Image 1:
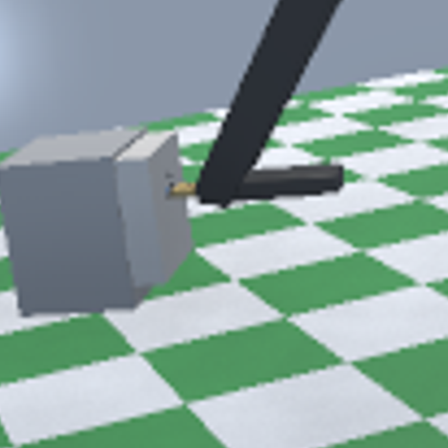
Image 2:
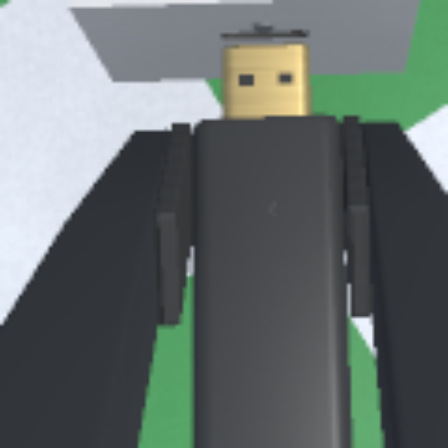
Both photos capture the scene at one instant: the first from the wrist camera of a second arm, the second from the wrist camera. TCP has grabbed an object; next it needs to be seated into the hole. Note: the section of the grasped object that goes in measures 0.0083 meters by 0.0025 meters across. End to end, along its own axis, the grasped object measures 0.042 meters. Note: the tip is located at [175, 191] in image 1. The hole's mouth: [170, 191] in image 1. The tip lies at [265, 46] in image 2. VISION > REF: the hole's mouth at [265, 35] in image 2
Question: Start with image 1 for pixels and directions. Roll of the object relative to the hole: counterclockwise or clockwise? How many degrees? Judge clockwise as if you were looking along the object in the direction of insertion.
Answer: Hard to tell from this view: somewhere between 25° clockwise and 6° counterclockwise. I'd look again from closer, or from another side.

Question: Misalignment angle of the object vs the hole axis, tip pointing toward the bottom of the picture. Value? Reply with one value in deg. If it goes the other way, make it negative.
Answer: 0

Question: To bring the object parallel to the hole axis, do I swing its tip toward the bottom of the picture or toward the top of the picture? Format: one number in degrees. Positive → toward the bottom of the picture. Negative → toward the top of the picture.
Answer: 0

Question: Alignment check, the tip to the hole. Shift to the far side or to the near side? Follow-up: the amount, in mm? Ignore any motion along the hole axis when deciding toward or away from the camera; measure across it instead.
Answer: 0.0 mm

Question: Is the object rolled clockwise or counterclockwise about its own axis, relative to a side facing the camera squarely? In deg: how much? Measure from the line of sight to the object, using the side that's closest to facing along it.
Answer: Unclear from this view: somewhere between 19° clockwise and 42° counterclockwise. I'd look again from closer, or from another side.
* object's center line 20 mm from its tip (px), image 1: [252, 184]
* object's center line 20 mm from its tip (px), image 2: [269, 268]
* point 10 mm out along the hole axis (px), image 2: [267, 142]
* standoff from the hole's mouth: 1.1 mm
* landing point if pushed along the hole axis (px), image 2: [265, 35]
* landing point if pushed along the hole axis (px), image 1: [170, 191]
